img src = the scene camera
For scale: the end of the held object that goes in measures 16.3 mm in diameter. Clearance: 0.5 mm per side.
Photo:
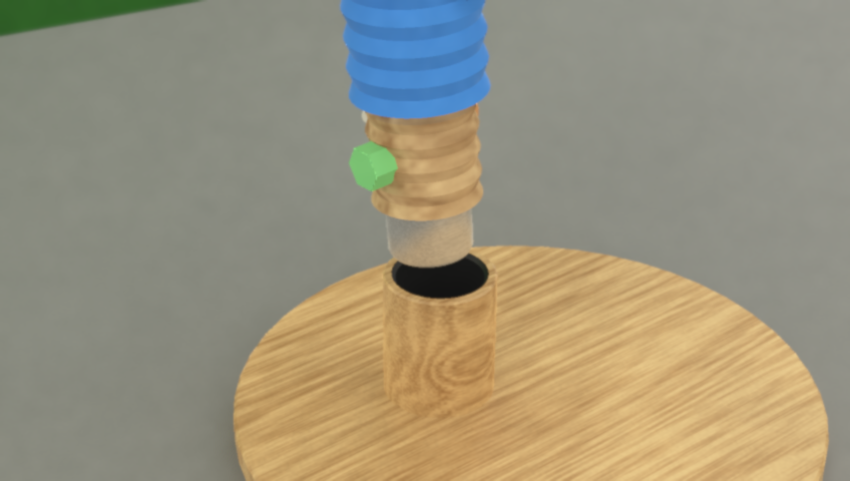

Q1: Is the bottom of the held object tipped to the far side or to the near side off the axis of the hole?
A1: near side
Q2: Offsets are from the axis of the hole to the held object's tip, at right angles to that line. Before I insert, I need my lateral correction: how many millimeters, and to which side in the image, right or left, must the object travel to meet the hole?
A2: 1.8 mm, right
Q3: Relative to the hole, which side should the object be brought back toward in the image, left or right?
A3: Right
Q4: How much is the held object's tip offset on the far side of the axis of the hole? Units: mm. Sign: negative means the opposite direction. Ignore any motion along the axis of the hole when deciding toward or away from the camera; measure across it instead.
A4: +0.5
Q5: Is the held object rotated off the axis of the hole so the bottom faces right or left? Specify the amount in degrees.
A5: right, 4°
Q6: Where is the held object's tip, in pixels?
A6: (431, 247)
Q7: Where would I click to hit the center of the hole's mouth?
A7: (440, 272)
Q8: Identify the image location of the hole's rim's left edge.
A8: (395, 272)
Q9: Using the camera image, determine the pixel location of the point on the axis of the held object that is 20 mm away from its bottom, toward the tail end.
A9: (424, 152)
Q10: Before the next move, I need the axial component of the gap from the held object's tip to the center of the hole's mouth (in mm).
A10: 5.4 mm
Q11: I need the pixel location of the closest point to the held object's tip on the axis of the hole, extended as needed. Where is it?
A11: (440, 248)
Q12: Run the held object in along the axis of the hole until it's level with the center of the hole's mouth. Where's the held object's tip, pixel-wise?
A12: (430, 271)
